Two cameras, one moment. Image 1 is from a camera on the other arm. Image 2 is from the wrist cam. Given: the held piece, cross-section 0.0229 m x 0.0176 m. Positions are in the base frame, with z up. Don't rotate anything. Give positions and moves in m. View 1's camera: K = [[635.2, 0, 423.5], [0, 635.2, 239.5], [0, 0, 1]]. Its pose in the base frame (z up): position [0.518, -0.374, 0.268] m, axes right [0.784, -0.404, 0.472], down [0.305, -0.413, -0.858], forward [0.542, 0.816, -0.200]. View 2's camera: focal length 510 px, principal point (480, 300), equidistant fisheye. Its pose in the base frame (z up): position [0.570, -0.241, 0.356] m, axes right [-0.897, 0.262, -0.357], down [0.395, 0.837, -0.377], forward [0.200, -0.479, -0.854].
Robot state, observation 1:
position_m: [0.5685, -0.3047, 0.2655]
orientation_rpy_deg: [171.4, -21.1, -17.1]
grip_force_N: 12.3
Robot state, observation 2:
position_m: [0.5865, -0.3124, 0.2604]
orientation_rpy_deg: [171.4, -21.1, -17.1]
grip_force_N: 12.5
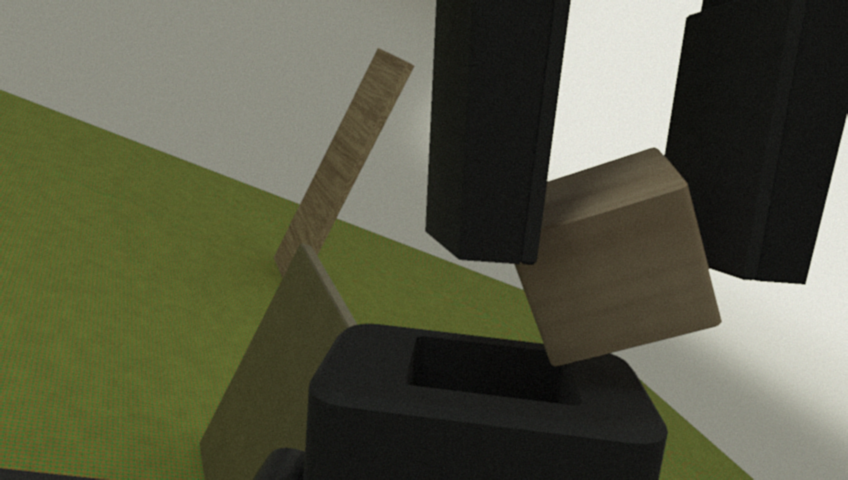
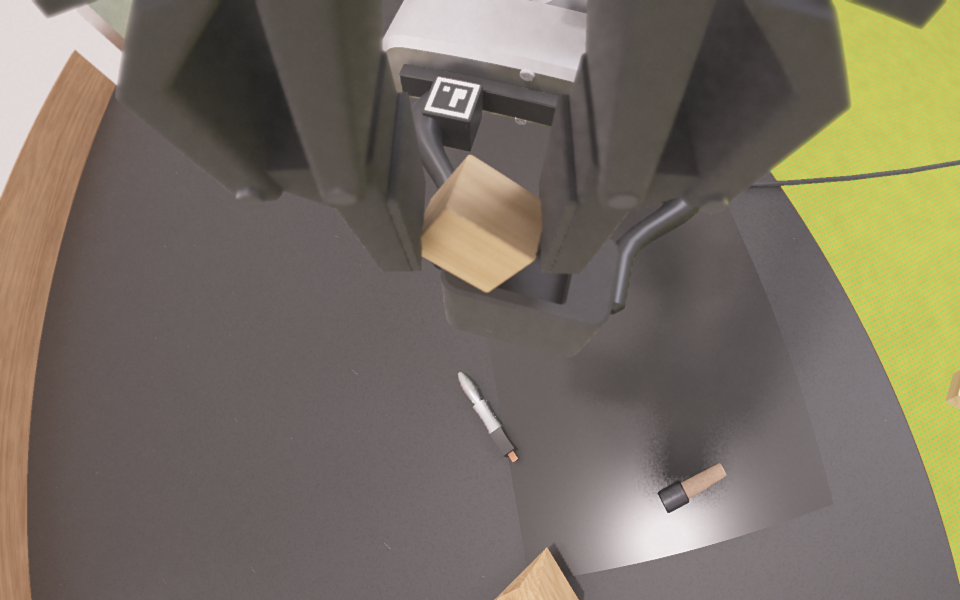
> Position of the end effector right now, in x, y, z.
[0.5865, -0.3124, 0.2604]
